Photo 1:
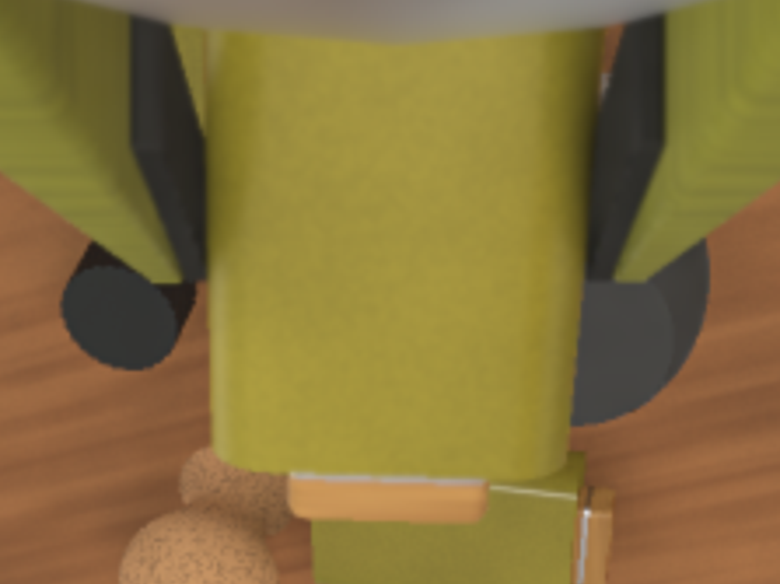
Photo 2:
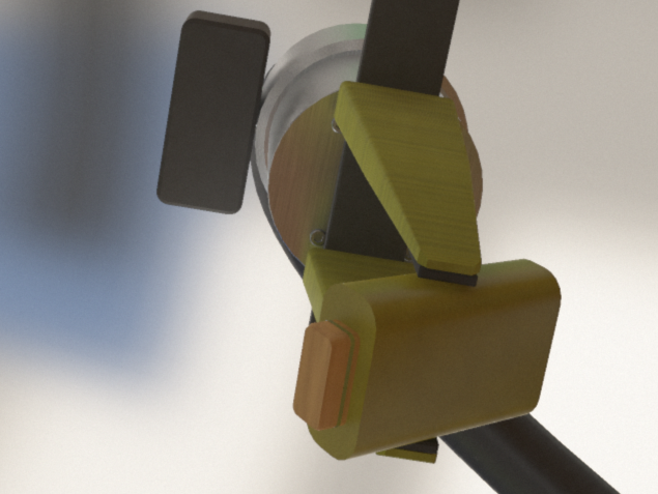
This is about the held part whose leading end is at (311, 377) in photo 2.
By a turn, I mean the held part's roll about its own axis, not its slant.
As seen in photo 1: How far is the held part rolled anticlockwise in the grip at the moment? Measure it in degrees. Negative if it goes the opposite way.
0
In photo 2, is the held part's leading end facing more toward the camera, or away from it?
toward
